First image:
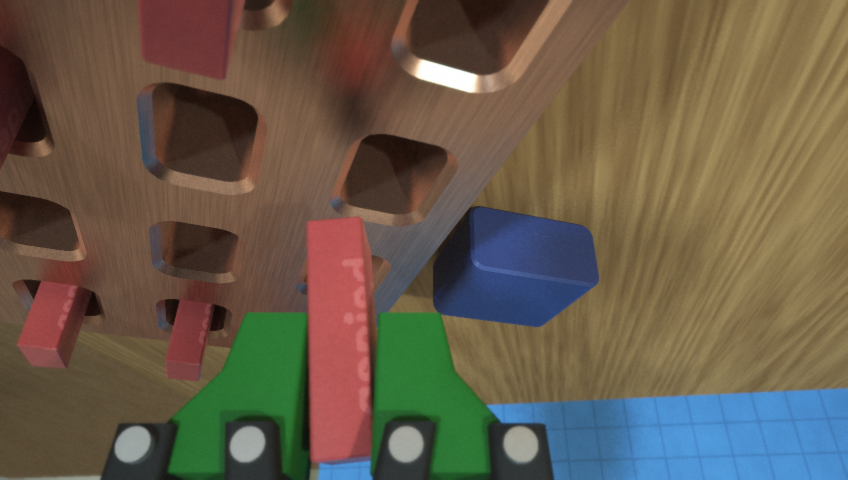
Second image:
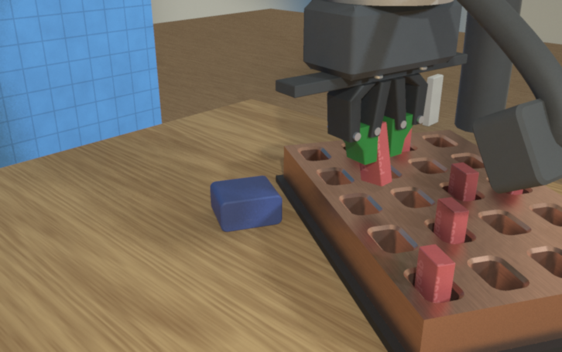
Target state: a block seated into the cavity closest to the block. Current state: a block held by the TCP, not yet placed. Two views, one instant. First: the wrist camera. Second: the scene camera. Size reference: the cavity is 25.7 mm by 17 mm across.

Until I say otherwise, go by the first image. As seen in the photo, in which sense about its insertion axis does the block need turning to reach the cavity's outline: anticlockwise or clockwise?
clockwise
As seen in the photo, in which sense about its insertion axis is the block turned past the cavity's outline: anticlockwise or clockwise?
anticlockwise
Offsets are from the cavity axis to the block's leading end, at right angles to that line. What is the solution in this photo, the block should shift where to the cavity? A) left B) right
B
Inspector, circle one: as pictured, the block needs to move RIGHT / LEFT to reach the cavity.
Right
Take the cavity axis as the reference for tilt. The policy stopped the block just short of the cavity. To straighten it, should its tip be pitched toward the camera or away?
Its tip should be pitched away from the camera.
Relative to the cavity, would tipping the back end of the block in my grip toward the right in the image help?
No
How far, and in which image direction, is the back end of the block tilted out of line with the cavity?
7° to the right
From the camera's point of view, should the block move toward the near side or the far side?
Toward the far side.
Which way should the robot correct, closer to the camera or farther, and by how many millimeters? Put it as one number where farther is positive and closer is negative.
+3.2 mm
